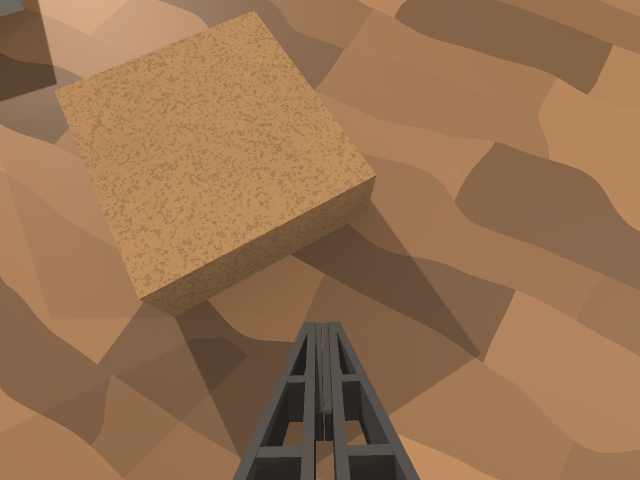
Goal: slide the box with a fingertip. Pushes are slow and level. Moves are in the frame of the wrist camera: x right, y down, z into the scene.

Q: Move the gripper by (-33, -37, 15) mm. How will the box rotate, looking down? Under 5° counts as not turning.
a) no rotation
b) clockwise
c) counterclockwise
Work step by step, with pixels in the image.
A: The push goes from (322, 333) to (220, 210).
In the image, it goes mostly up.
The center of mass is at (216, 154). Projected to the push's height, it's at (209, 137).
The push's line passes left of the center of mass.
Pushing up, left of the center of mass, turns it clockwise.
Answer: b
